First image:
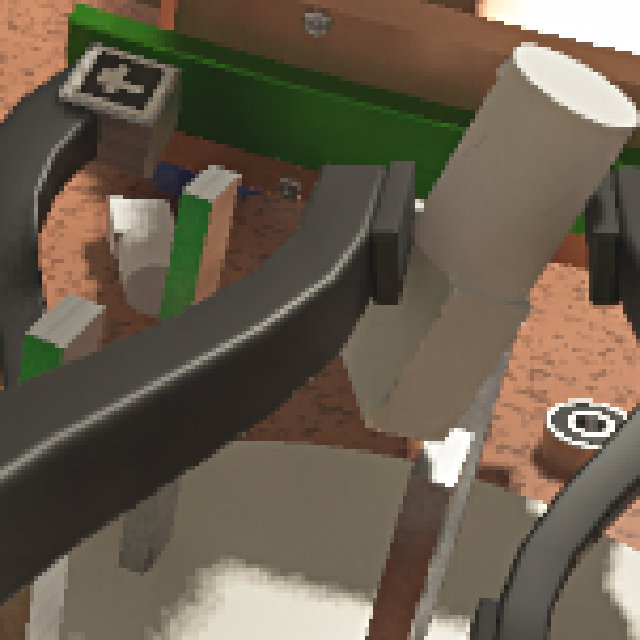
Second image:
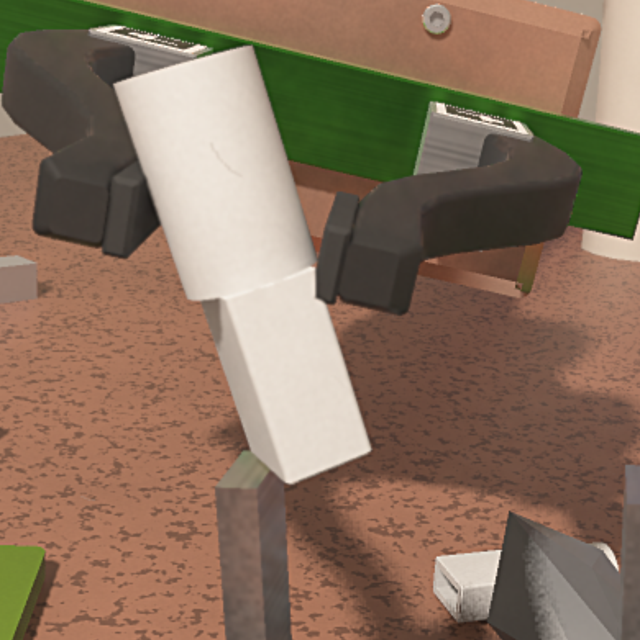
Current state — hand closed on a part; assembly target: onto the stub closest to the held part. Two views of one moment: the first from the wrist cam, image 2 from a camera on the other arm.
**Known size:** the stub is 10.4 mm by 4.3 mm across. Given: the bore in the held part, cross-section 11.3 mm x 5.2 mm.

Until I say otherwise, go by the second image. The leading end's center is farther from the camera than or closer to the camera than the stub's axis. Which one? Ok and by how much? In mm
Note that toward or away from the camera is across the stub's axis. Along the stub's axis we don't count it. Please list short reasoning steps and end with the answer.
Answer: The second image: leading end at [309, 452], stub at [249, 468]
The first image: leading end at [387, 390], stub at [442, 453]
Let g be the gap along the axis, d the offset away from the second image's camera, and s the offset to the right in the second image
s ≈ 6.2 mm
In the second image it looks 1.2 mm out along the axis: 0.93 g + 0.36 d - 0.01 s = 1.2
In the first image it looks 4.9 mm out along the axis: 0.83 g - 0.55 d - 0.12 s = 4.9
Solving: g = 3.4 mm, d = -5.2 mm
=> Closer, 5.2 mm
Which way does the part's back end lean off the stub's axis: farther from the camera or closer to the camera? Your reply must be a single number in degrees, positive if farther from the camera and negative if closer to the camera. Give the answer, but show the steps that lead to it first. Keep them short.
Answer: If it were straight, the part would be seen about 69° from end-on
It's seen about 73° from end-on
Its back end leans 73 - 69 = 4° farther from the camera, so its leading end points closer to the camera
=> 4
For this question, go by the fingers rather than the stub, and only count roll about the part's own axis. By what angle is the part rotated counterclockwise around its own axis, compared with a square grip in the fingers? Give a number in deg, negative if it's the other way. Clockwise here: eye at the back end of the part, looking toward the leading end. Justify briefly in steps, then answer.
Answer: Across its leading end, its midline runs from [268, 469] to [350, 436]
Square in the fingers, that would run from [267, 464] to [352, 441]
So it's rolled about 21° counterclockwise
=> 21
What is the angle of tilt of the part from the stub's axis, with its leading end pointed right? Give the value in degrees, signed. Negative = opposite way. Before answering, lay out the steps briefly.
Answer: Leading end at [309, 452]
30 mm back along its center line: [215, 163]
If it were straight, that would be at [296, 152]
The difference has a component of 81.7 px left
At about 10.82 px/mm, that's 81.7 / 10.82 = 7.6 mm
Its back end leans asin(7.6 / 30) = 15° that way, so its leading end points right
=> 15
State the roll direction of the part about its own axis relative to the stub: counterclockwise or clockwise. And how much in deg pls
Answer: Counterclockwise, 30°
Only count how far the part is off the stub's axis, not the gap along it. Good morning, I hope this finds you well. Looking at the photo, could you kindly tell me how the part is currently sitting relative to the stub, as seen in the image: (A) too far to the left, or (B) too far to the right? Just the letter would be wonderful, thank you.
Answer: B
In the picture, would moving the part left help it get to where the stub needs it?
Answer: Yes
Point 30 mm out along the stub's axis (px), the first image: [512, 199]
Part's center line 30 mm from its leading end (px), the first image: [528, 164]
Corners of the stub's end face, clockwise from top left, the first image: [433, 422], [473, 434], [453, 486], [409, 473]
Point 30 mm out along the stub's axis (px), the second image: [232, 182]
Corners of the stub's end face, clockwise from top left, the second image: [243, 450], [282, 452], [256, 488], [214, 487]
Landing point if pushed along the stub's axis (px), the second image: [311, 483]
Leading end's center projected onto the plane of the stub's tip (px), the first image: [380, 415]
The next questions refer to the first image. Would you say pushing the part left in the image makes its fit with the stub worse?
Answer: Yes
